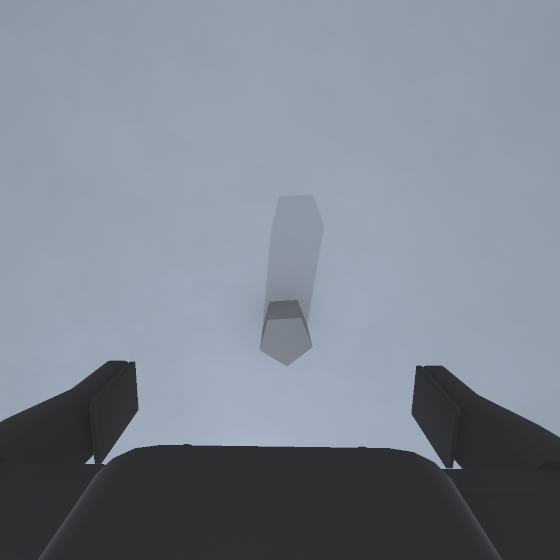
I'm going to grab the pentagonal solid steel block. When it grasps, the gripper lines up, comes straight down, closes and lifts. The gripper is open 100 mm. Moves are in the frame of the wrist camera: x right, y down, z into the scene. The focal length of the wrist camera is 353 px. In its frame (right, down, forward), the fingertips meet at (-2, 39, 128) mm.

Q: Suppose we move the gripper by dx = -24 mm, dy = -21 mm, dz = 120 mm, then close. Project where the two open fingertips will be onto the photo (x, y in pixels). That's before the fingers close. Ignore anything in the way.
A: (172, 304) and (314, 306)

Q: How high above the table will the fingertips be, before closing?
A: 18 mm

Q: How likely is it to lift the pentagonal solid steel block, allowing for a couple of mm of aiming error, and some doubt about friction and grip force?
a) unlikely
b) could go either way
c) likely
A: a
